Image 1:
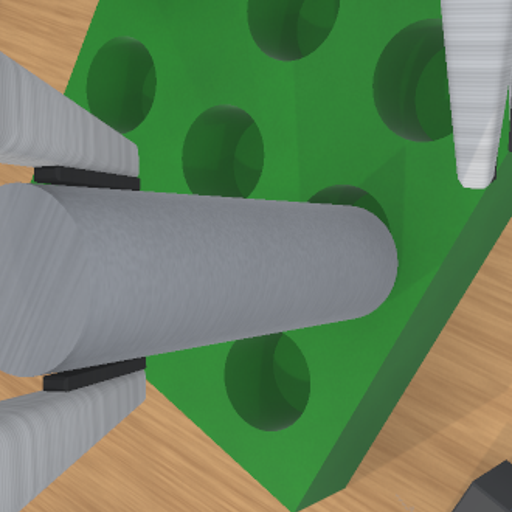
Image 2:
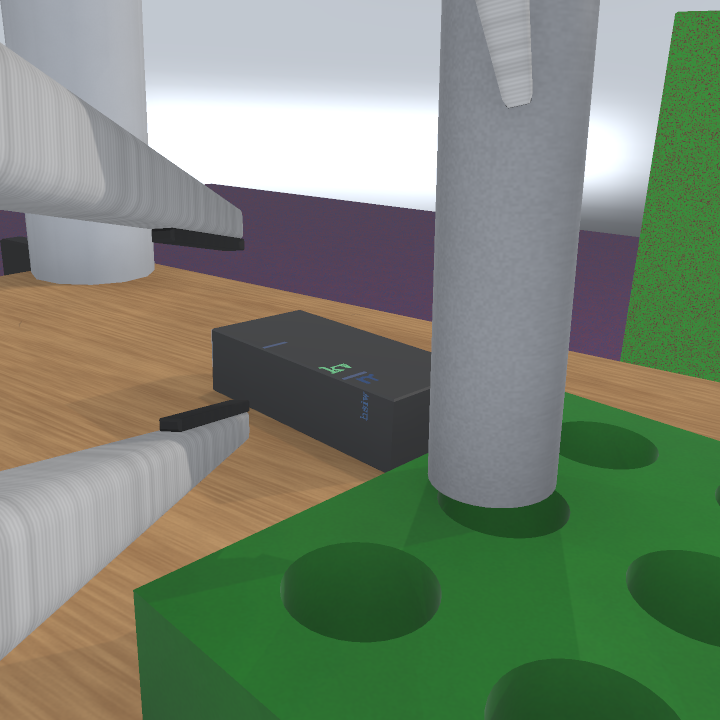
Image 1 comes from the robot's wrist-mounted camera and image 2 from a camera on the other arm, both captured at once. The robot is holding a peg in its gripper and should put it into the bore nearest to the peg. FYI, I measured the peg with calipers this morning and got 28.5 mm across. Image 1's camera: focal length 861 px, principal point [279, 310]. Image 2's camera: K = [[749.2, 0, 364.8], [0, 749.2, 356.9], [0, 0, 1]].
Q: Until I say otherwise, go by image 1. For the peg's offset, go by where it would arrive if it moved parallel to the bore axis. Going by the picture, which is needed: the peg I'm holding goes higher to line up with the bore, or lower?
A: higher

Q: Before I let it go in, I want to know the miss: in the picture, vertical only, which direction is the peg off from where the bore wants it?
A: Down

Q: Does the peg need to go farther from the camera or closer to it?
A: Farther from the camera, by 3 mm.

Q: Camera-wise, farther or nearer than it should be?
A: Nearer

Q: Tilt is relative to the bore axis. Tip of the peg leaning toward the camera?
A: No

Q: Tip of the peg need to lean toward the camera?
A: Yes
